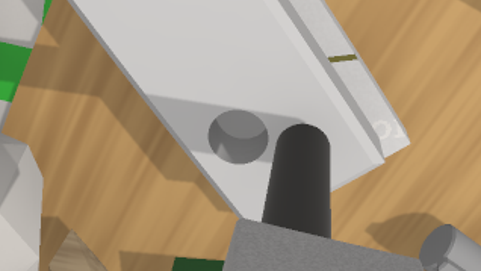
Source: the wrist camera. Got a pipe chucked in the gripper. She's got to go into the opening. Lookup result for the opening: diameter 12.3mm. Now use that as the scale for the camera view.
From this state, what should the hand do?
Tilt the pipe's tail end 3° right and 3° away from the camera, pivoting on its tip. Move the pipe 13 mm left. Then guide it straight in.
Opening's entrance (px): (238, 137)
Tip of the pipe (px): (303, 149)
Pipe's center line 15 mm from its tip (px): (299, 183)
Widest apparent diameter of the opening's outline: 60 px
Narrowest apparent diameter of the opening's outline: 54 px
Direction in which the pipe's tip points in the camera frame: [0.05, -0.42, 0.91]
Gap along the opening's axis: 3 mm
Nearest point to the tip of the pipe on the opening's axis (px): (236, 143)
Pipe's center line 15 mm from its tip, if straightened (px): (303, 187)
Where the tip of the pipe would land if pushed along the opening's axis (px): (303, 143)
